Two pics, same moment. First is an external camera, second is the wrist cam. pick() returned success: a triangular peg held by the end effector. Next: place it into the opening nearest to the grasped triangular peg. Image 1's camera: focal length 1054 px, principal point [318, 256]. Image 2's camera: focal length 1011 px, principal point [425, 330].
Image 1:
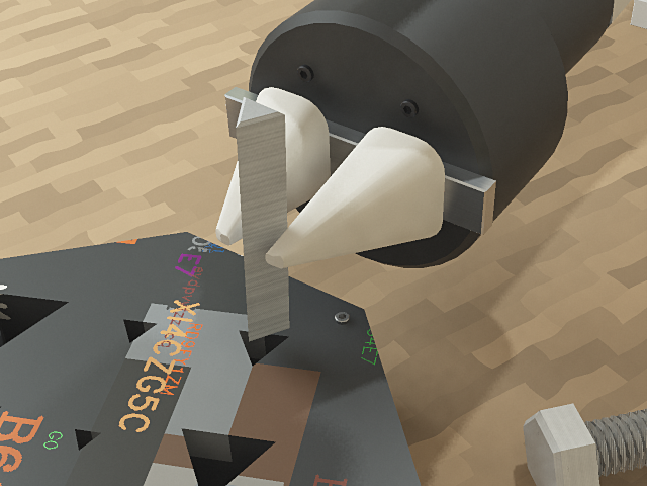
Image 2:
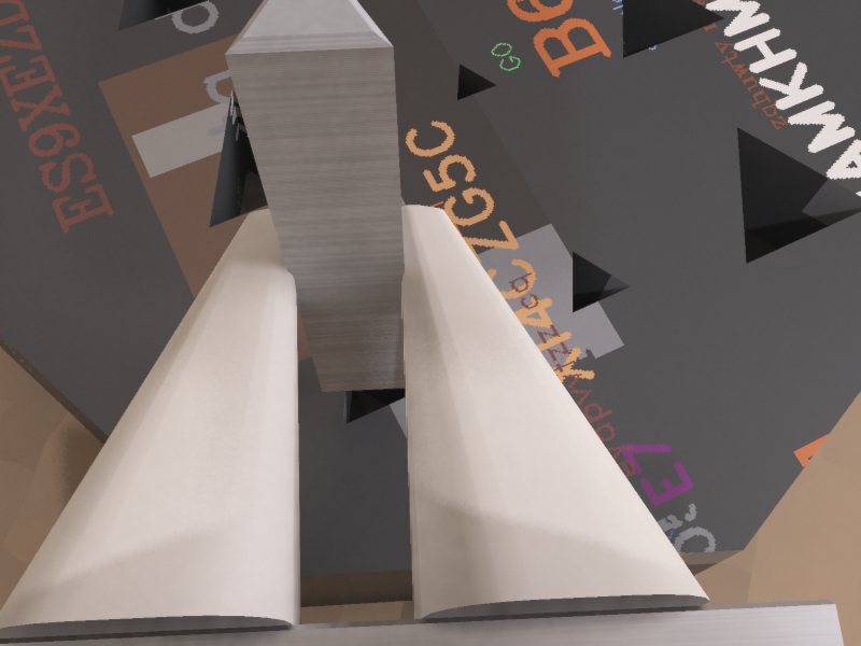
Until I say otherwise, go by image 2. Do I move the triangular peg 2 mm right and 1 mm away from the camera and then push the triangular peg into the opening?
No. Tilt the triangular peg's back end 4° right, pivoting on its bottom. Twist it 23° counterclockwise, as seen from its back end. Then make that move, and slide it straight in.

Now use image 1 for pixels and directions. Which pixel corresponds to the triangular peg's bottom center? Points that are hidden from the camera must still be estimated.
[264, 328]

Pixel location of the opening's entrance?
[260, 344]

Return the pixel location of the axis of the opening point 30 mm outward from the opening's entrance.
[251, 265]

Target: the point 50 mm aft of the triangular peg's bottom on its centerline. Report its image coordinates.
[258, 192]

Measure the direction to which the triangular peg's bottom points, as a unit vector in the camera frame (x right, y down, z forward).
[0.00, 0.72, 0.69]

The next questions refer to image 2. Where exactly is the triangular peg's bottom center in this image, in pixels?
[366, 368]

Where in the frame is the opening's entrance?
[376, 379]

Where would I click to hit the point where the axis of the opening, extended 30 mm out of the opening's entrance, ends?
[380, 295]

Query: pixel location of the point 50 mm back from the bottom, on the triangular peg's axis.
[336, 181]

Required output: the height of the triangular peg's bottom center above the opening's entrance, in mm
7 mm

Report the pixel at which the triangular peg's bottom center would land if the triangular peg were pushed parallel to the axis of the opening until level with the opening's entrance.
[365, 383]

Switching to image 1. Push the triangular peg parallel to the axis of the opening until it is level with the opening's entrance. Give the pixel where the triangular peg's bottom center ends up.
[266, 345]

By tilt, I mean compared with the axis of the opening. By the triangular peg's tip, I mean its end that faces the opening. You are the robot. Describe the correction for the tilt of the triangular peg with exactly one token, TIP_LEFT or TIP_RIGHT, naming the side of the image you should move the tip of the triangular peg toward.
TIP_RIGHT

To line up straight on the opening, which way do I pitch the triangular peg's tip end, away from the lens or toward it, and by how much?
Toward the lens, 3°

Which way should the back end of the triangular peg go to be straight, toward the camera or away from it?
Away from the camera, by 3°.
